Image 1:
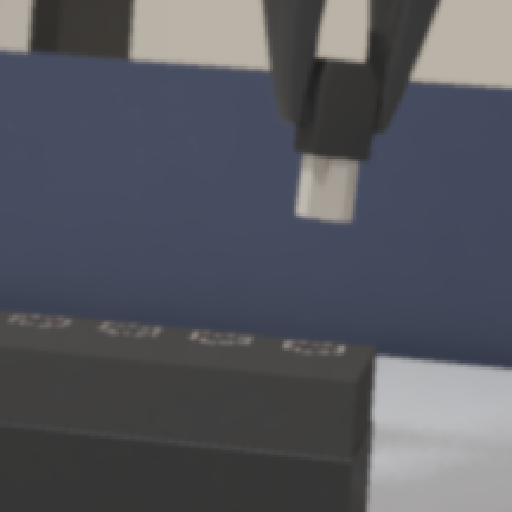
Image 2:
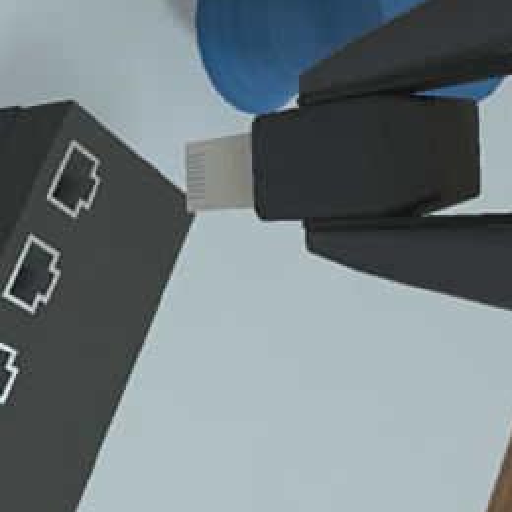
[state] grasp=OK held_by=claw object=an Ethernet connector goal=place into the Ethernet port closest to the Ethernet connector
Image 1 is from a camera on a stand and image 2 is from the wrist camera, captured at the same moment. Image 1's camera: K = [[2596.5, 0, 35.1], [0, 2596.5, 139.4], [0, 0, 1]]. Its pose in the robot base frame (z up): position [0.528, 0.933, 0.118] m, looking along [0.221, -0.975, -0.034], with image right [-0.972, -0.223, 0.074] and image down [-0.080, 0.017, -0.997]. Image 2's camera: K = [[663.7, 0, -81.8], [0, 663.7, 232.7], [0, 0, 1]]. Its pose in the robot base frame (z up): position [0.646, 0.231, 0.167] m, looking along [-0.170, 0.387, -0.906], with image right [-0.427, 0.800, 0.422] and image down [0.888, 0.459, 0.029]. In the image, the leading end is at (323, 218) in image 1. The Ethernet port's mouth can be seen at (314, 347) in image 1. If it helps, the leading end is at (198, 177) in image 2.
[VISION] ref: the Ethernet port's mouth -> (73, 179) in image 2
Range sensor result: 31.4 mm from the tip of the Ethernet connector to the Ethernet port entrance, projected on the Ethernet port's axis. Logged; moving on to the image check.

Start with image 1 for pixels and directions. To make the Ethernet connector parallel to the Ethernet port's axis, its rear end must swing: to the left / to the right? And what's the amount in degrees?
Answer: 3° left
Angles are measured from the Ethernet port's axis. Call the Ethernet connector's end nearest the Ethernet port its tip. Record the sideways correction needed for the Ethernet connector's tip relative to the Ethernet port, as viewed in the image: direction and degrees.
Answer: Right, 3°
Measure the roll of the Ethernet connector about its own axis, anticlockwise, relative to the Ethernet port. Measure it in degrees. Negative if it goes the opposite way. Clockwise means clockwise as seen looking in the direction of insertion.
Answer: 30
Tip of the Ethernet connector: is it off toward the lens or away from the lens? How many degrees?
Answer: Toward the lens, 4°
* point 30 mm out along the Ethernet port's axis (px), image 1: (322, 224)
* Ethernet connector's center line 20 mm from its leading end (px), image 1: (333, 136)
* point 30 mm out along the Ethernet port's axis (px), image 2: (191, 177)
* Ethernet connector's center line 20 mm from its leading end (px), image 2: (310, 164)
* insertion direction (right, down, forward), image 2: [-0.48, -0.06, 0.87]
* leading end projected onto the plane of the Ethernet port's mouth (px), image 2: (74, 178)
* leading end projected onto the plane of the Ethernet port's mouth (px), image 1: (314, 347)
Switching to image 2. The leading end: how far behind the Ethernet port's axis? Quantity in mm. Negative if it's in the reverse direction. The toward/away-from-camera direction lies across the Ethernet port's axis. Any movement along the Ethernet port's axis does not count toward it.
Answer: 0
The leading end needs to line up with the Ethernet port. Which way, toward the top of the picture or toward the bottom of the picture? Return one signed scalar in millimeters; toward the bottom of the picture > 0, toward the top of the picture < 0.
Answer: 0
